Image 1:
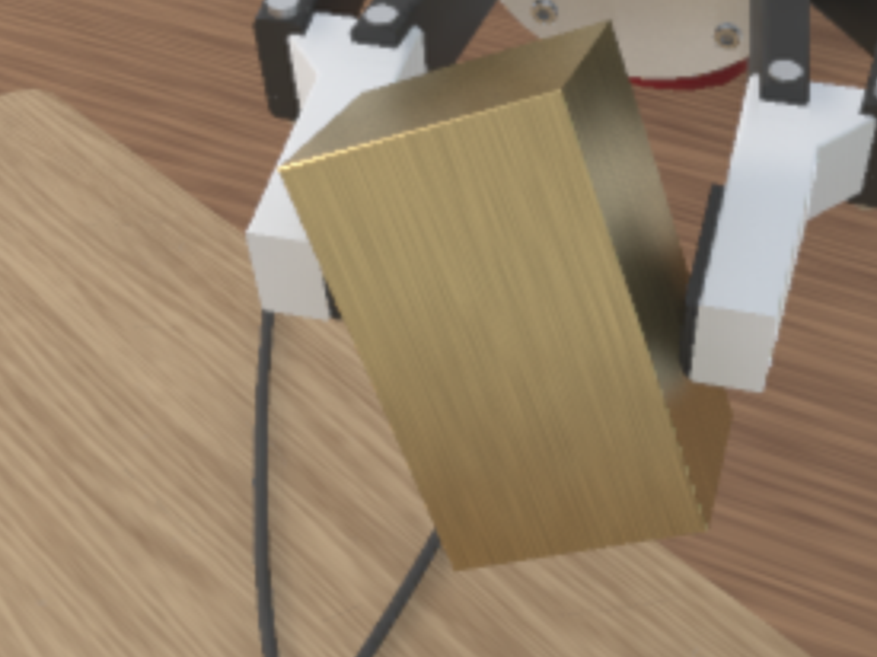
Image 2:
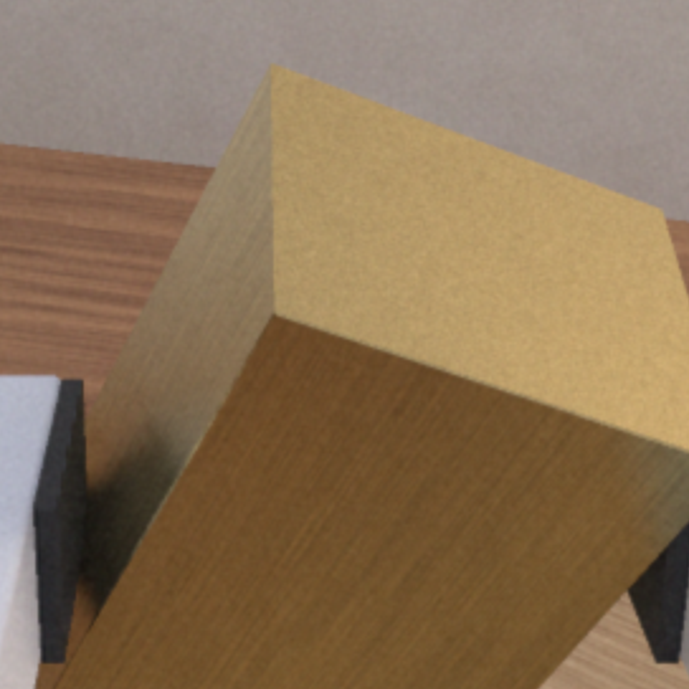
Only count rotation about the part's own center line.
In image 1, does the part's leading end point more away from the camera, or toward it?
toward
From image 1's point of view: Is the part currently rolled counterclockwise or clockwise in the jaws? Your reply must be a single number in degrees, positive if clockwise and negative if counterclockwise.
-23
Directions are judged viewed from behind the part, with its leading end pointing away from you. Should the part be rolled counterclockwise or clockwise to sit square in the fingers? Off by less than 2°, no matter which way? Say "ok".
counterclockwise
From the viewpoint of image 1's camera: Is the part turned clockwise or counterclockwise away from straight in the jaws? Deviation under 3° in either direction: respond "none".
counterclockwise
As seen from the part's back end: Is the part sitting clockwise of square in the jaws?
yes
